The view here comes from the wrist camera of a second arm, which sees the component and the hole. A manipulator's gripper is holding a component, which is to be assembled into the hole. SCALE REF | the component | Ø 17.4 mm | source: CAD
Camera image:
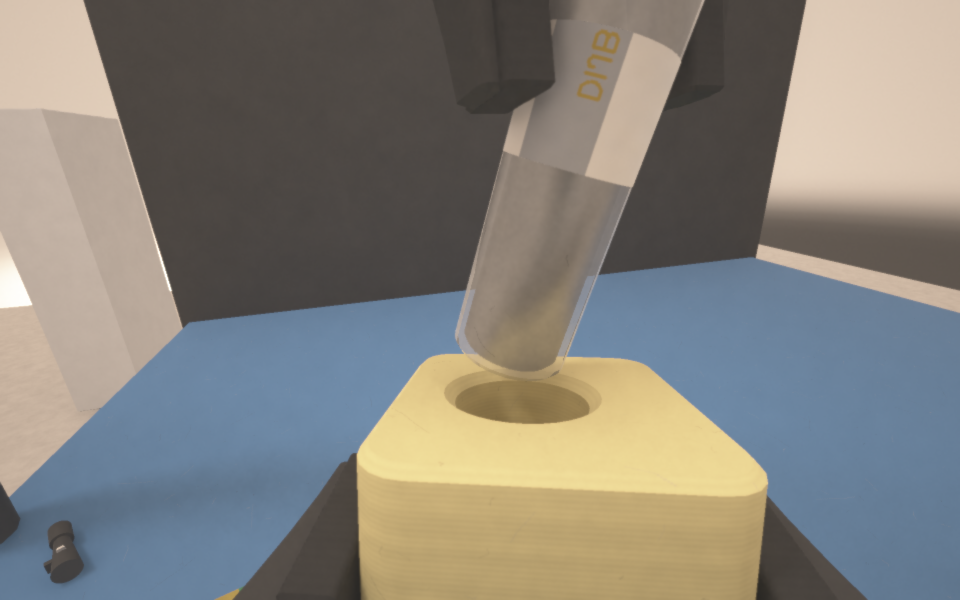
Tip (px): (507, 351)
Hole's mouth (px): (521, 391)
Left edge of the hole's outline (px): (455, 388)
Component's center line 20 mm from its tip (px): (547, 229)
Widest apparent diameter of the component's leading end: 100 px
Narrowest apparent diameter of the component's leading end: 46 px
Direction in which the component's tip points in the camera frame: [-0.25, 0.90, 0.37]
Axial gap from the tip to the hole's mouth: 4.9 mm
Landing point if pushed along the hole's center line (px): (506, 381)
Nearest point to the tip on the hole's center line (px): (522, 358)

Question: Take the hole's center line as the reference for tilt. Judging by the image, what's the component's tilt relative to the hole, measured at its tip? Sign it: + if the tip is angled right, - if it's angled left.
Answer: -15°

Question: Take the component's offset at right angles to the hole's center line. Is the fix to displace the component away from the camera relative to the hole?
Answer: No

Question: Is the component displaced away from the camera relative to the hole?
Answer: Yes

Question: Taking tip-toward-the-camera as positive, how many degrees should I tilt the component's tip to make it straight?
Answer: 14 degrees

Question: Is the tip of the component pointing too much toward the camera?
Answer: No
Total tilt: 20°
